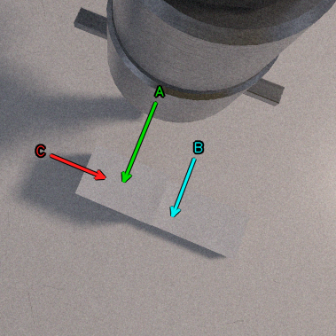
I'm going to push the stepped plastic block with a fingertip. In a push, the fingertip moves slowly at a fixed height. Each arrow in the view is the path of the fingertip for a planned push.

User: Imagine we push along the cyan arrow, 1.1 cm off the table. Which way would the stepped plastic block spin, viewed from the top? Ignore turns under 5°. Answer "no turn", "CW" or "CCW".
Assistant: CW

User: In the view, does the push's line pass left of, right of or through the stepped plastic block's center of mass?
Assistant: Right of it

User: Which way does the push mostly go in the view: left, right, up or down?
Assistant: down

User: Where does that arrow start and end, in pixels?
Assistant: From (194, 159) to (172, 215)
